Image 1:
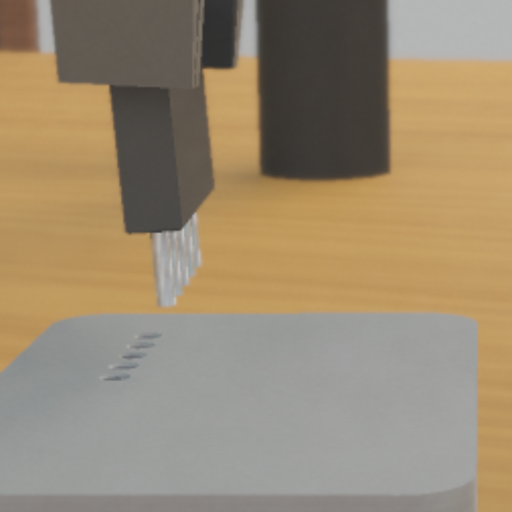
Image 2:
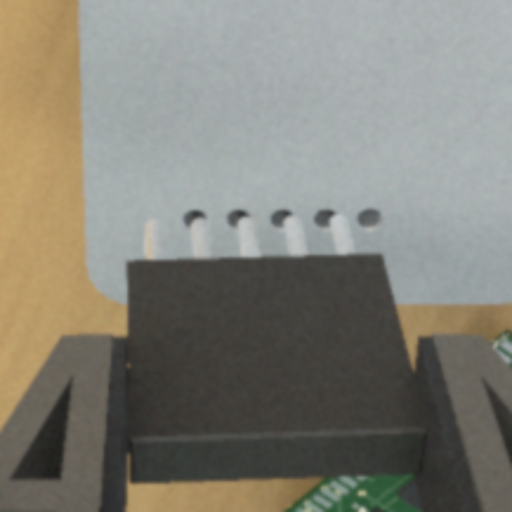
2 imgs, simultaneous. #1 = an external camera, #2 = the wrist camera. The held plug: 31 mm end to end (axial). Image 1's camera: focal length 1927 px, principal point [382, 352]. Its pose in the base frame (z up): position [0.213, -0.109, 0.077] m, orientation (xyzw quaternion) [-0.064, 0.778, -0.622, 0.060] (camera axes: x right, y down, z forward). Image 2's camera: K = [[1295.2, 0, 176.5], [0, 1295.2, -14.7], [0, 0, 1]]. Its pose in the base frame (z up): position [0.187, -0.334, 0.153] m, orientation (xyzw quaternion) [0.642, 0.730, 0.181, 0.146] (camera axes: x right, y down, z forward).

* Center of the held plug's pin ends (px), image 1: [180, 284]
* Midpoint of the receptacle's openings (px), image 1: [132, 355]
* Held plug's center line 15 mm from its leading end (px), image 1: [166, 151]
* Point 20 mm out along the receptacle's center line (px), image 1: [124, 174]
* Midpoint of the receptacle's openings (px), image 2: [282, 220]
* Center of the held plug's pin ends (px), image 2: [246, 224]
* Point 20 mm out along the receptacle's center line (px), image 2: [300, 340]
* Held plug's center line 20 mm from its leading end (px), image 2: [265, 361]
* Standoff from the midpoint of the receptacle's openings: 7.0 mm
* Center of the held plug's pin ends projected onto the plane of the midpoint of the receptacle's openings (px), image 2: [242, 186]
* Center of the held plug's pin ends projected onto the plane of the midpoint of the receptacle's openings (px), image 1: [182, 345]

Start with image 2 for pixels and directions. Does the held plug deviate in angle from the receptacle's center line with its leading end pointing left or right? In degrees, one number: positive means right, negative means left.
-1

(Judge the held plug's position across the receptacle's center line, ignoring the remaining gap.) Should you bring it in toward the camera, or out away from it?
Out away from it

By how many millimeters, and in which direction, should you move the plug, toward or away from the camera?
5.5 mm away from the camera

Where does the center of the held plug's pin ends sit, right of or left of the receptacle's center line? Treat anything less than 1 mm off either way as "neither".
Left

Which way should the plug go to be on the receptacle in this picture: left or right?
right

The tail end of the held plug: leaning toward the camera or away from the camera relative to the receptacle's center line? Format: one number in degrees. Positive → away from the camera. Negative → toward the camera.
4

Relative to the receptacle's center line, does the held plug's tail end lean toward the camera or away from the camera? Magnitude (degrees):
4° away

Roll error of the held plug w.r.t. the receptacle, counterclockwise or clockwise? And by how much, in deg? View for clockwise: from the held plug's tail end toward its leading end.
0°

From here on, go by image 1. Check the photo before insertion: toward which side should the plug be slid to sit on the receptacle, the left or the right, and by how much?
The left, 5.6 mm

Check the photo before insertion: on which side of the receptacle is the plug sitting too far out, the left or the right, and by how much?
The right, 5.6 mm
